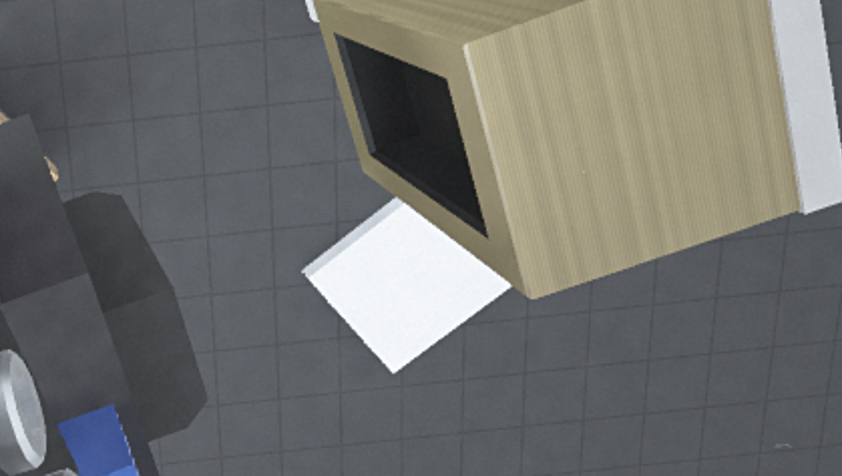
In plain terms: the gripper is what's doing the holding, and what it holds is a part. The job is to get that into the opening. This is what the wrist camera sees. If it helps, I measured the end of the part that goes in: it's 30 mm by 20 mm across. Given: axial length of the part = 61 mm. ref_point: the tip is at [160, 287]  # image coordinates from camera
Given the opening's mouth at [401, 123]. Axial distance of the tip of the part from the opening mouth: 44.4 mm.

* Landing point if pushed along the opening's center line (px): [465, 181]
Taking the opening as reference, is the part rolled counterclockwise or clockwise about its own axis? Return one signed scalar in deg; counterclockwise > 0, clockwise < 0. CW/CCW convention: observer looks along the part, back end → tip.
-4
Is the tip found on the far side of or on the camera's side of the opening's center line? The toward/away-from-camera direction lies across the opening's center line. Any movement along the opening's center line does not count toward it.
Camera's side
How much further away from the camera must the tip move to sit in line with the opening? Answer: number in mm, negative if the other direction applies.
11.2
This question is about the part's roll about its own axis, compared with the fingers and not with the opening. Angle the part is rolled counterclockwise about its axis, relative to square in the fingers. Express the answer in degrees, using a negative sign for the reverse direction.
0
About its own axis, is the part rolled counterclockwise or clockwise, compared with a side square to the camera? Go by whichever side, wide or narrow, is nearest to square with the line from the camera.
Clockwise
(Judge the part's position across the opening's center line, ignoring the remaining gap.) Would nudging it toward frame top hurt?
No
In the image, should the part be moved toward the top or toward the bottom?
Top
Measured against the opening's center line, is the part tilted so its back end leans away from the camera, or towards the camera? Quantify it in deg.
5 deg towards
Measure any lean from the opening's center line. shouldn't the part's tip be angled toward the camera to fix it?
yes
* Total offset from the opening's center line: 15.5 mm
